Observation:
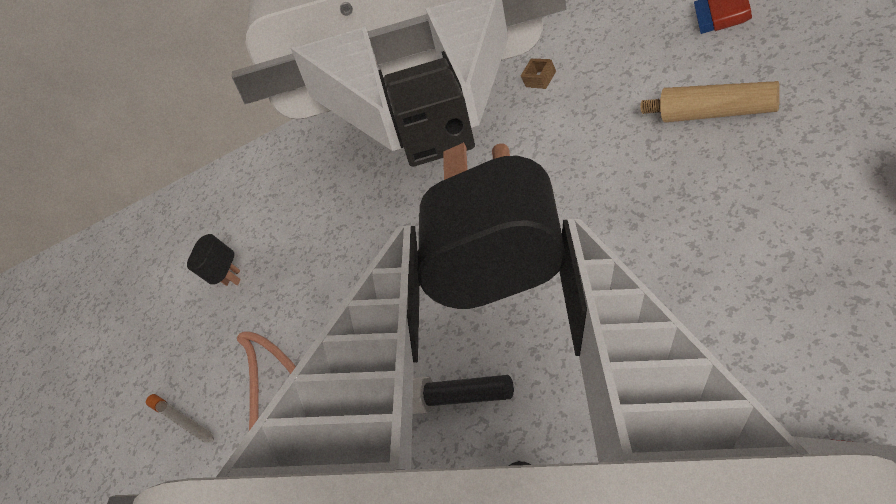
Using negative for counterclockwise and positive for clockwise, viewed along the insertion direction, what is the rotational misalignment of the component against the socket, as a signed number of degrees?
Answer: -16°
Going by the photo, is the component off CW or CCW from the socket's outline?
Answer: It's off 16° CCW.
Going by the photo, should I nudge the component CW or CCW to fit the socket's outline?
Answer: Nudge it 16° CW.
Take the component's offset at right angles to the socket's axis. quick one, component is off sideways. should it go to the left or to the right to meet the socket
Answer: to the left
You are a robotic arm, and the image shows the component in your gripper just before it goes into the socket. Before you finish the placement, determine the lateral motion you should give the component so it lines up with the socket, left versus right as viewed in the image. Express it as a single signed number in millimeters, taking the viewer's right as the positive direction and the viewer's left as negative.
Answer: -9.4 mm
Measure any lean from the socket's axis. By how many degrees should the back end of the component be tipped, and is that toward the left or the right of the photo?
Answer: 11°, toward the right.
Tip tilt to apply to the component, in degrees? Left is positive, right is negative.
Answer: +11°
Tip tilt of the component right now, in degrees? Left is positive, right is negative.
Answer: -11°
